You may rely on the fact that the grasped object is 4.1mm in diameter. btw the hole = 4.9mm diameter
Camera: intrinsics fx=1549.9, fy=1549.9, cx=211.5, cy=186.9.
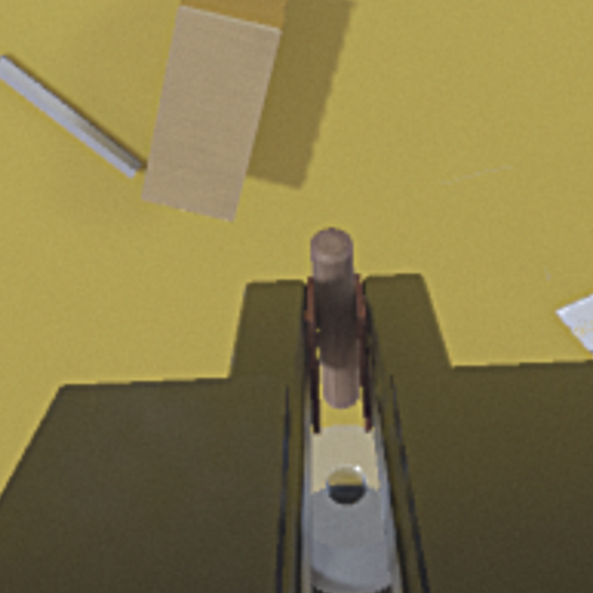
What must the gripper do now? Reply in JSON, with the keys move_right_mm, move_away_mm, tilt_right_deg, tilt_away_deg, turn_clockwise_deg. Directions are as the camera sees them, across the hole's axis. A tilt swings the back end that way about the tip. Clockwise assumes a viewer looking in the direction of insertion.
{"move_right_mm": 0.0, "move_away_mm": -0.1, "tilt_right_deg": 0, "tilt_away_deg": 0, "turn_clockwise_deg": 0}
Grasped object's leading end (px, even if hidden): (341, 395)
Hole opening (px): (346, 484)
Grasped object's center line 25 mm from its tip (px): (333, 270)
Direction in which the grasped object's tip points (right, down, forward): [0.10, 0.59, 0.80]
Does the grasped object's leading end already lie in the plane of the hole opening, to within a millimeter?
No
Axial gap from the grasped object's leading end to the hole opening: 22.1 mm
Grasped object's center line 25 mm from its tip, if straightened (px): (334, 269)
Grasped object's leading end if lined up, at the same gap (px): (341, 396)
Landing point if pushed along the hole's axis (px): (346, 483)
